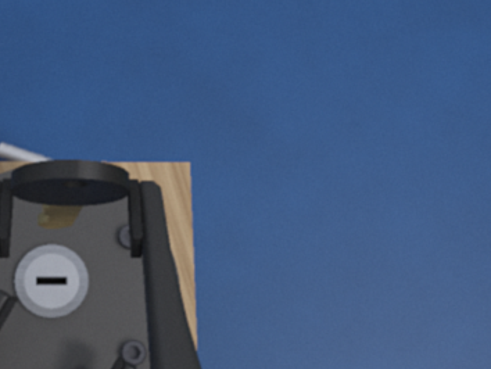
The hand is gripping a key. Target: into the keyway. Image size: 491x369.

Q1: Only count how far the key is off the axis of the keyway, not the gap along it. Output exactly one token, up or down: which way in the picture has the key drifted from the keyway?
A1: up
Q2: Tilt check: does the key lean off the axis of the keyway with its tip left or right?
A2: Left
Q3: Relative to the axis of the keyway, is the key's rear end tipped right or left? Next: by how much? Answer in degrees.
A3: Right, 4°
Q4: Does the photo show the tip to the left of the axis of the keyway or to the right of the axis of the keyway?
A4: Left
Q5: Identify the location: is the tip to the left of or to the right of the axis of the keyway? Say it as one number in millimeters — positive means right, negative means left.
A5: -2
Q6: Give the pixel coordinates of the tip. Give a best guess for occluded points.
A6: [51, 223]
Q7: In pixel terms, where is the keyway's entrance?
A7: [51, 280]
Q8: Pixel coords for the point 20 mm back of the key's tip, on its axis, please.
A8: [62, 199]
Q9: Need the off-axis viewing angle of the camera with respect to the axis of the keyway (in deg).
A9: 8°
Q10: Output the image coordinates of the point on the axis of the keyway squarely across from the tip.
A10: [60, 244]
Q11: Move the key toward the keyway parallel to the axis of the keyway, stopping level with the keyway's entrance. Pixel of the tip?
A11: [44, 264]
